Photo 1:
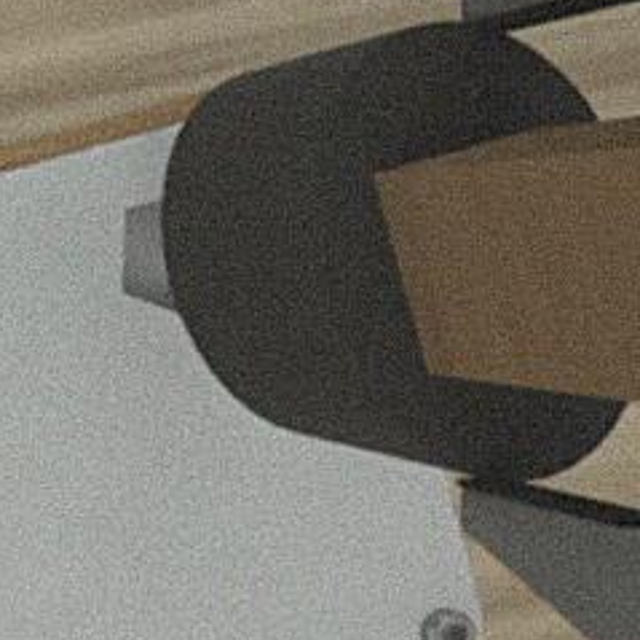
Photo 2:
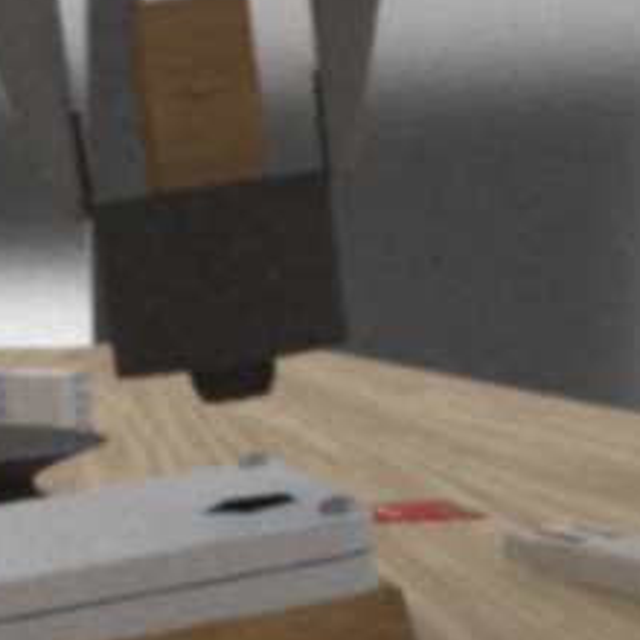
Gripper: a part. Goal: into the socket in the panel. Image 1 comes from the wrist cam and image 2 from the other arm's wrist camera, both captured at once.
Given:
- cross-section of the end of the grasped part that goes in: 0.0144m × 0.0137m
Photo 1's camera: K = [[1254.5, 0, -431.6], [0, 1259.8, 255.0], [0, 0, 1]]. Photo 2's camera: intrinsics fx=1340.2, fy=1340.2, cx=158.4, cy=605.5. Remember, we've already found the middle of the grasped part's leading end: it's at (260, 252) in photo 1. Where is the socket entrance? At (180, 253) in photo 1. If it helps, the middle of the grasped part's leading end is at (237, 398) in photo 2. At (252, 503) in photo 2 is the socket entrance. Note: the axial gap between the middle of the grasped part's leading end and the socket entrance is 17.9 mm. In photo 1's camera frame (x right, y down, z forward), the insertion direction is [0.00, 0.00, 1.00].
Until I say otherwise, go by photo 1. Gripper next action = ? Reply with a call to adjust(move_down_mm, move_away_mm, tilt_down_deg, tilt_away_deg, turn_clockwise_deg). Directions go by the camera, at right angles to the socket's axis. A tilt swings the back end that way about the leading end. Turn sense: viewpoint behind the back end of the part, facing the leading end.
adjust(0.0, -0.1, 0, 0, 0)
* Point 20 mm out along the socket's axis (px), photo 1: (270, 253)
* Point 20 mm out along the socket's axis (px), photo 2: (235, 386)
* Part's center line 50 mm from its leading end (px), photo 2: (194, 82)
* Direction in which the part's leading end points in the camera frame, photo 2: [0.15, 0.96, 0.24]
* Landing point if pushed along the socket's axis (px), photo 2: (252, 503)
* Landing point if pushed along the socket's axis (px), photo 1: (181, 253)
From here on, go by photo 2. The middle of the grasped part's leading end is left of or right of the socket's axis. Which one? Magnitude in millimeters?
0.0 mm
